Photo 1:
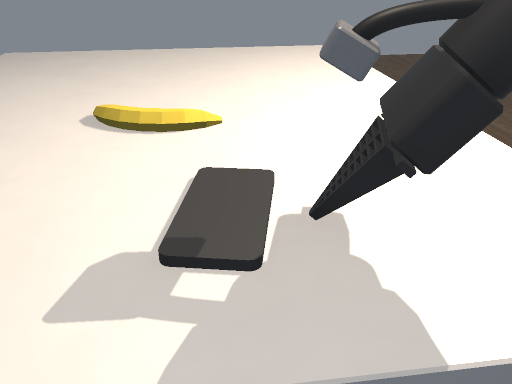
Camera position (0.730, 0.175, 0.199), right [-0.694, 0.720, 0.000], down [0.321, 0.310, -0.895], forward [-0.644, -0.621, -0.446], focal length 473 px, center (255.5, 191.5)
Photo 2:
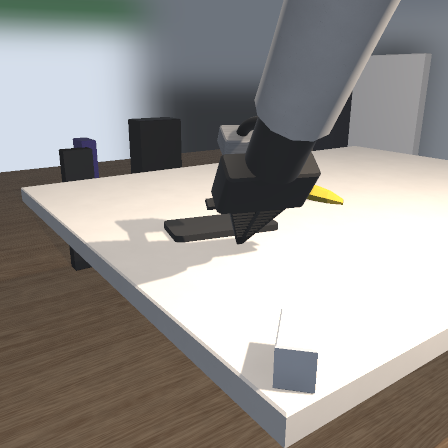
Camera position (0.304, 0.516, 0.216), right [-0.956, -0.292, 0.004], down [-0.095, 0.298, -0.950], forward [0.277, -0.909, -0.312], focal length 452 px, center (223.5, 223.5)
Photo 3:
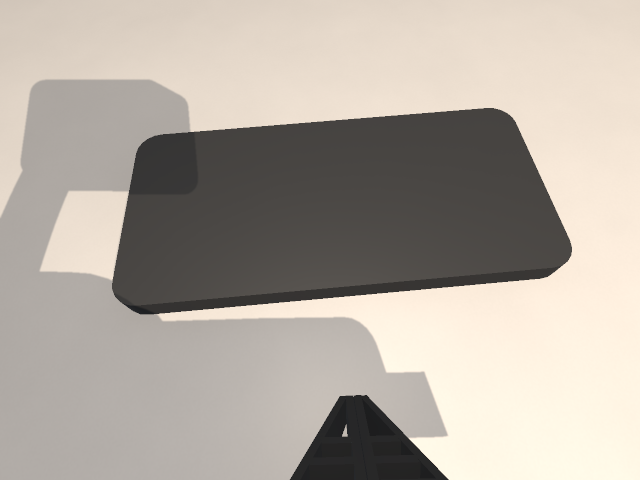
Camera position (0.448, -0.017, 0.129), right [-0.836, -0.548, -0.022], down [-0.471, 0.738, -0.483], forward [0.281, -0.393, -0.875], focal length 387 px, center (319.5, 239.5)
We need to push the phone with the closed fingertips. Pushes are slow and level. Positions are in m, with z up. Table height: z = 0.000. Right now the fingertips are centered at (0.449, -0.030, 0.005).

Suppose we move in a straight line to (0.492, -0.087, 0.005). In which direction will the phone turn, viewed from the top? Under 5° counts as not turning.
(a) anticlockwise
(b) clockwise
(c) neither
c

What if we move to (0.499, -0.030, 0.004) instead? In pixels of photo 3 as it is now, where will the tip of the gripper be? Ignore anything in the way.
(225, 319)
